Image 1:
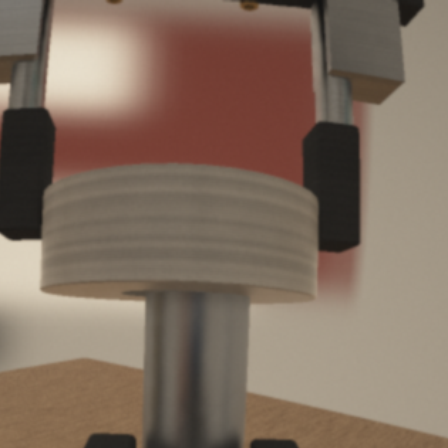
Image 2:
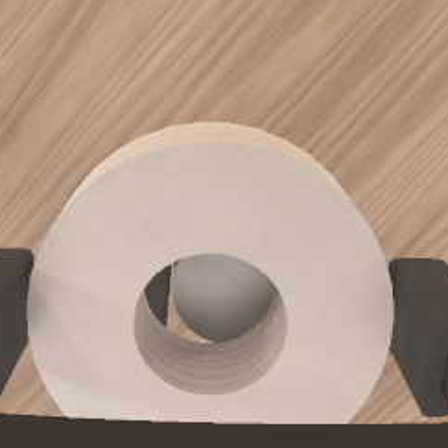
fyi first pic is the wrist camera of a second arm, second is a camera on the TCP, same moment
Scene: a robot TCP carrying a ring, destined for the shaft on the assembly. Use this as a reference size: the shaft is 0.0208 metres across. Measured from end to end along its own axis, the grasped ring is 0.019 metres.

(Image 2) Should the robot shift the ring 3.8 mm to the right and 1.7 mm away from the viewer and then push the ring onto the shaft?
Yes. It's already straight, so go ahead.

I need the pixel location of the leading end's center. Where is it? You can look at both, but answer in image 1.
[178, 294]

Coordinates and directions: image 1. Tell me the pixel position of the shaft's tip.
[197, 295]

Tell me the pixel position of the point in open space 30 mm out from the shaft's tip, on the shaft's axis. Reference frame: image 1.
[201, 151]

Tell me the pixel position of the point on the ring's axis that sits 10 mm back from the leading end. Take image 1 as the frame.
[179, 245]

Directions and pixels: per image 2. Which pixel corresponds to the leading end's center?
[209, 282]

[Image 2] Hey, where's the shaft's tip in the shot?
[232, 289]

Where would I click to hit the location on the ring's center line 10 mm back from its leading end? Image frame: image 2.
[210, 303]

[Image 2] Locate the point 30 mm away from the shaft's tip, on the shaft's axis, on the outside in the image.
[239, 367]

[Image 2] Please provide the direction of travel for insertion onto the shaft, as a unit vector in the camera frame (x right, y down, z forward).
[0.03, -0.29, 0.96]

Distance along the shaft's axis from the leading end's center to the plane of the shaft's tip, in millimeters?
0.1 mm

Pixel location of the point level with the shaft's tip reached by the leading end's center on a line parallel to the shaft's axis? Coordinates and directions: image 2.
[209, 281]

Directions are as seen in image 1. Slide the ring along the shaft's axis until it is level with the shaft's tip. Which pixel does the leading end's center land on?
[178, 295]
